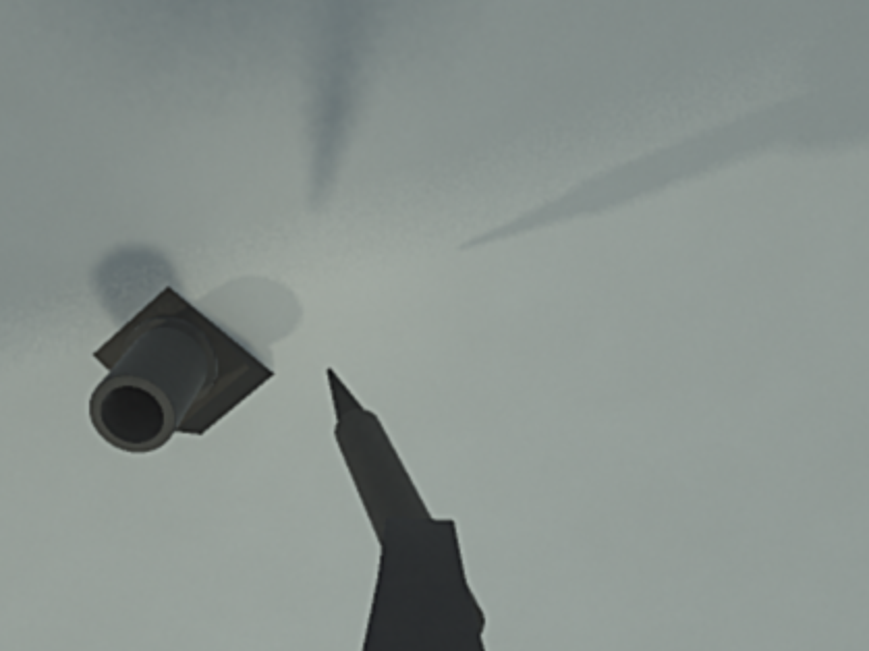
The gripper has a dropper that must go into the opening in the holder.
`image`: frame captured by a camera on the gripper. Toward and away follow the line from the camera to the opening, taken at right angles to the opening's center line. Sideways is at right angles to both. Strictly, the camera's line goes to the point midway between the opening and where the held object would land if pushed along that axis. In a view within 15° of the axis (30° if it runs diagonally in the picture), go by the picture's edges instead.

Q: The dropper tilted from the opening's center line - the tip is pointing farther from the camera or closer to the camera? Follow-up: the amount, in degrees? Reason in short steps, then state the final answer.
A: Tip at (329, 370)
50 mm back along its center line: (390, 498)
If it were straight, that would be at (290, 505)
The difference has a component of 42.4 px closer to the camera
At about 6.09 px/mm, that's 42.4 / 6.09 = 7.0 mm
Its rear end leans asin(7.0 / 50) = 8° that way, so its tip points farther from the camera
=> farther, 8°
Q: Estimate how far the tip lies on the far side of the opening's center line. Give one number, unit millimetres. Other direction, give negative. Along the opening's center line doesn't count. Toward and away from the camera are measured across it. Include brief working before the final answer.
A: Tip at (329, 370), opening at (132, 415)
Gap along the axis ≈ 1.7 mm
Pushed straight in, it lands at (330, 367)
Its miss has a component of 130.8 px closer to the camera
Scale that way ≈ 4.52 px/mm
Offset = 130.8 / 4.52 = 28.9 mm
=> -28.9
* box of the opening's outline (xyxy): [100, 385, 164, 443]
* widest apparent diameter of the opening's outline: 66 px
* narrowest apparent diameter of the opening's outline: 55 px
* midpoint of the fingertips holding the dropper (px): (416, 571)
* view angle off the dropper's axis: 24°
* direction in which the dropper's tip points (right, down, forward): [-0.26, -0.39, 0.88]
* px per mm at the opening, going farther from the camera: 4.3
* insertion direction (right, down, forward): [0.02, -0.41, 0.91]
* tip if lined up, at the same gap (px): (129, 418)
